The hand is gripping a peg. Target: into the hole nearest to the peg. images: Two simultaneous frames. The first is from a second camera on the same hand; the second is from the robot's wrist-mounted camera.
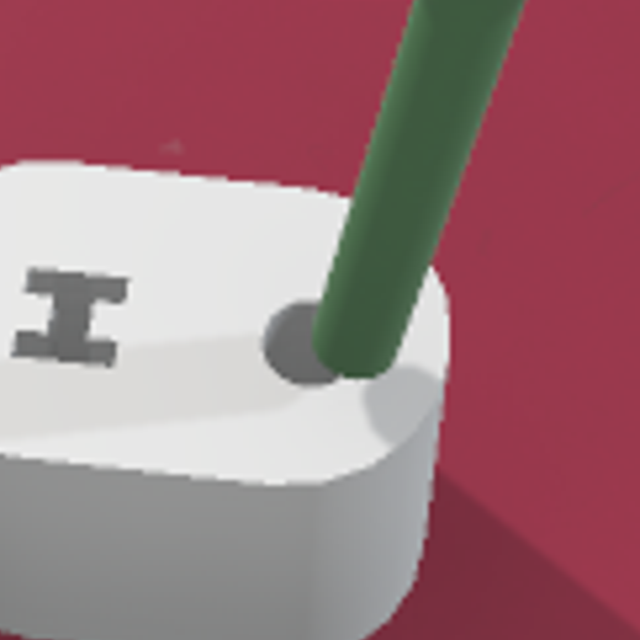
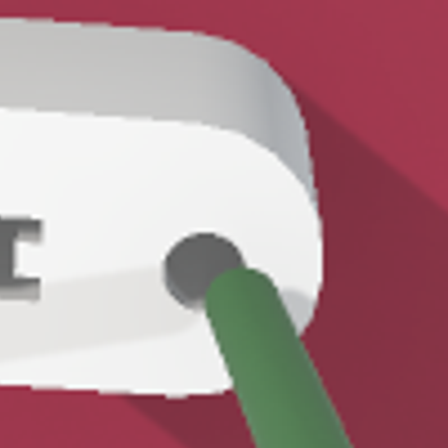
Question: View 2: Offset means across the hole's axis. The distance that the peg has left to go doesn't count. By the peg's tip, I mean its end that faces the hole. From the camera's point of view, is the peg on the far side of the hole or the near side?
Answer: The far side

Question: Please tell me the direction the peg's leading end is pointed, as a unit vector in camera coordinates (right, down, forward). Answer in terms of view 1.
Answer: [-0.19, 0.58, 0.79]

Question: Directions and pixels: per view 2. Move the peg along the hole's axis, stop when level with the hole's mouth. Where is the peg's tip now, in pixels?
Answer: x=239, y=289

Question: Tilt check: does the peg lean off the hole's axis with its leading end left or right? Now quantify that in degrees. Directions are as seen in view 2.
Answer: 7° left

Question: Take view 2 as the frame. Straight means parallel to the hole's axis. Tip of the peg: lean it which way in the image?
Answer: Right

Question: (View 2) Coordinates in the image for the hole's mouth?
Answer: x=204, y=272

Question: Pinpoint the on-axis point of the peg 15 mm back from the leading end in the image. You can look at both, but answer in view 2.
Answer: x=270, y=370

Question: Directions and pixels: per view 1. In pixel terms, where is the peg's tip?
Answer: x=353, y=346

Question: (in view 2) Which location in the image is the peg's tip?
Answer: x=240, y=299

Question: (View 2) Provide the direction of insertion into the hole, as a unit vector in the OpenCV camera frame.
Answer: [-0.06, -0.40, 0.91]

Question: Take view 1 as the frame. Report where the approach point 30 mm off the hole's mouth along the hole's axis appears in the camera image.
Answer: x=326, y=84

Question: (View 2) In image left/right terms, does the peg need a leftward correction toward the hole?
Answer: Yes

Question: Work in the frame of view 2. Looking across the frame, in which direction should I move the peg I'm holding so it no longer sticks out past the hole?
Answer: To the left.

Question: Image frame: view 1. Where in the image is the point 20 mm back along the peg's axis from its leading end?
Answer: x=408, y=181

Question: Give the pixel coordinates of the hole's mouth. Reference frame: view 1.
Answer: x=311, y=343

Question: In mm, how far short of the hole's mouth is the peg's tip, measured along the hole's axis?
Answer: 2.3 mm

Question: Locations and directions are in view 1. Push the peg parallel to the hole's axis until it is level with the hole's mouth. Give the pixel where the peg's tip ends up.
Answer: x=351, y=363

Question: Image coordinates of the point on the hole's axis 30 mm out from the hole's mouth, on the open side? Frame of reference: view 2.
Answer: x=207, y=422
